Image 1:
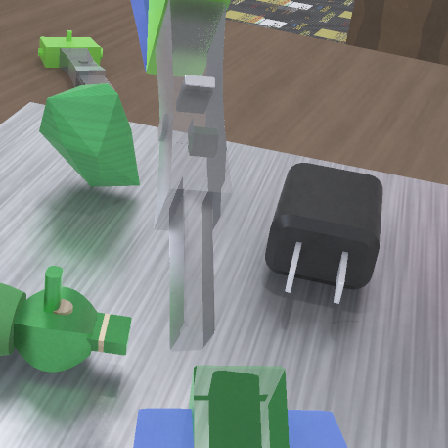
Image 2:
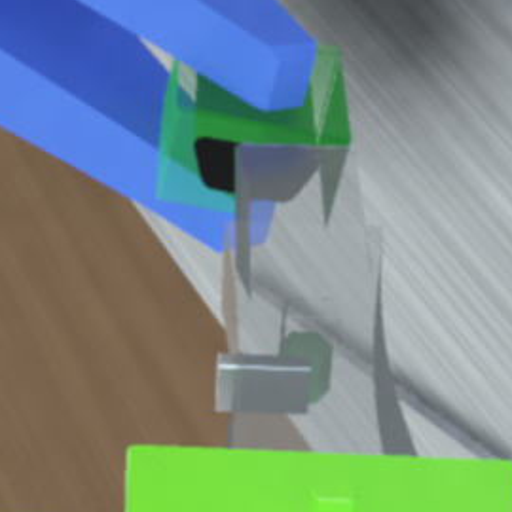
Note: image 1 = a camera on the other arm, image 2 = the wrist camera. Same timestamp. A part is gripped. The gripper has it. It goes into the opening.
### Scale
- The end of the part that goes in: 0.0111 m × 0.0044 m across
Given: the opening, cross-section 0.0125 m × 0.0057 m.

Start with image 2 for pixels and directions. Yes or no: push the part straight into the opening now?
No. Roll the part 10° clockwise, as seen from its tail end. Move the part 4 mm left and 4 mm away from the camera. Then guide it straight in.
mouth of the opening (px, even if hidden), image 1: (233, 384)
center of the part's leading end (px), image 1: (192, 340)
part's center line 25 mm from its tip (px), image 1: (190, 172)
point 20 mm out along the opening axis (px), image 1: (228, 238)
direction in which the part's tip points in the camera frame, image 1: [-0.02, 0.92, -0.39]
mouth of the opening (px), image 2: (252, 171)
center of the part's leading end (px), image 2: (293, 164)
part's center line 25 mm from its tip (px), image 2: (303, 308)
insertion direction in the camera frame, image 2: [0.05, -0.50, 0.87]
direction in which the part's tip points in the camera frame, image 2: [0.05, -0.50, 0.87]
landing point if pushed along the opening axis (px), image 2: (291, 133)
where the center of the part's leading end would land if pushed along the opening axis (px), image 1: (193, 389)
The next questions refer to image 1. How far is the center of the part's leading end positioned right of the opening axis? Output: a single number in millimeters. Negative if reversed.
-5
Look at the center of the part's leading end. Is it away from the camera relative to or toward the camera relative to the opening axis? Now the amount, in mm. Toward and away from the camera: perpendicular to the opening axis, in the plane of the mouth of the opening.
away, 2 mm
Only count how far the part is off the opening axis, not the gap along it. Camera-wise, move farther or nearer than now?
Nearer
